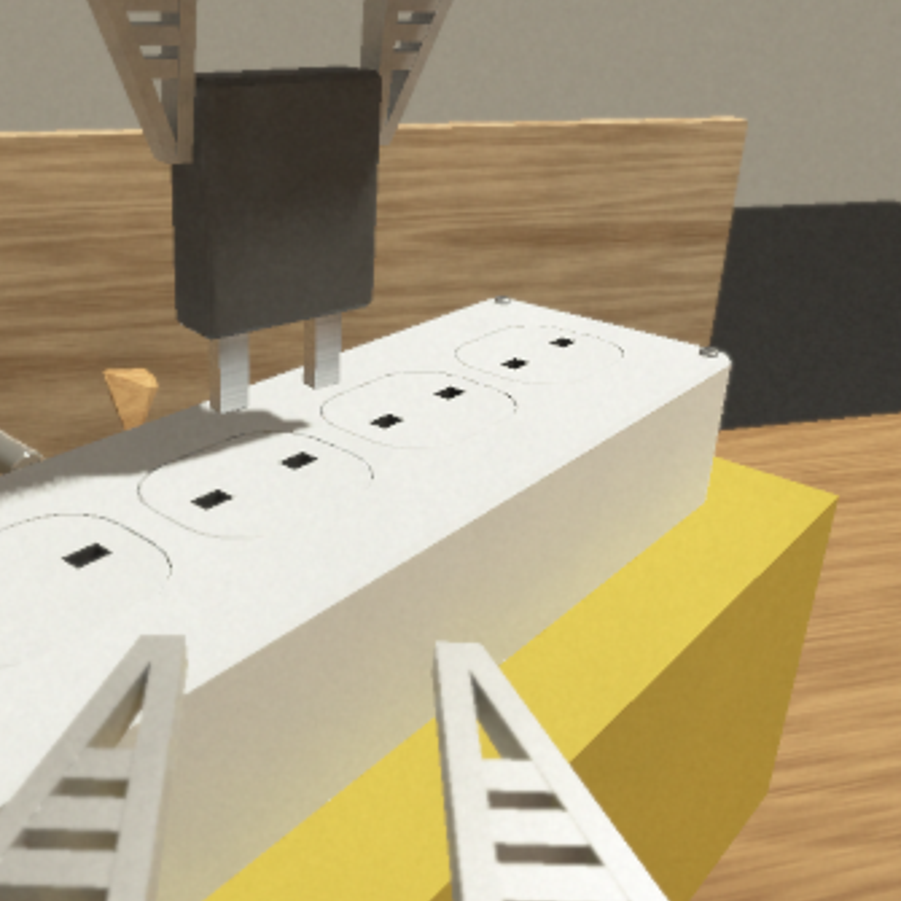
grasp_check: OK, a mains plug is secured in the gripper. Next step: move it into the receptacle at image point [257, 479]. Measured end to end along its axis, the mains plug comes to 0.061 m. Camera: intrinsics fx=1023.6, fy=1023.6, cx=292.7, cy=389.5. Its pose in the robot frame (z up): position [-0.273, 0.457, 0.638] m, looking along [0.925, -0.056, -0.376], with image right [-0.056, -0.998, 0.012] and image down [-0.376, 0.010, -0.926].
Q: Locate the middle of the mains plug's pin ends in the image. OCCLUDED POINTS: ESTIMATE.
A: (276, 396)
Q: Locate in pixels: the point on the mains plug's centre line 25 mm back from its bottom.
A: (277, 273)
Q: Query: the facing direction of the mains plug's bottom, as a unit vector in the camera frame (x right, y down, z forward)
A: [-0.01, 0.93, 0.38]
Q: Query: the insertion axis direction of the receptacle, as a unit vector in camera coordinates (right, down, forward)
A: [-0.01, 0.93, 0.38]
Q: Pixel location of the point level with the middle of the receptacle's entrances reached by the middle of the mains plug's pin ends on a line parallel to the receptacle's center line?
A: (276, 438)
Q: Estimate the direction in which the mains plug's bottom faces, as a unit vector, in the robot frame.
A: [0.00, 0.00, -1.00]
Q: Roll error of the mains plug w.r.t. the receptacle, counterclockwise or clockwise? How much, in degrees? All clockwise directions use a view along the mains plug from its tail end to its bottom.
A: clockwise, 11°
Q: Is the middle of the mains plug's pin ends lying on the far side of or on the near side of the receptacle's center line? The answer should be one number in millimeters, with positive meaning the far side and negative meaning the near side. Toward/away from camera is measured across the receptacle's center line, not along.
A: 18.1
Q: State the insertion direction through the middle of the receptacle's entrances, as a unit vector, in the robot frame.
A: [0.00, 0.00, -1.00]
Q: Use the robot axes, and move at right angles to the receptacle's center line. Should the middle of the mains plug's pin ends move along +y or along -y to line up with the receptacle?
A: +y
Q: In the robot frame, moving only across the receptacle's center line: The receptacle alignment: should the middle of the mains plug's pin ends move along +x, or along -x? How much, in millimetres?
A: -x, 17.9 mm
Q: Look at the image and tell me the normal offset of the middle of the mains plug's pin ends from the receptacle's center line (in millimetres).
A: 18.4 mm
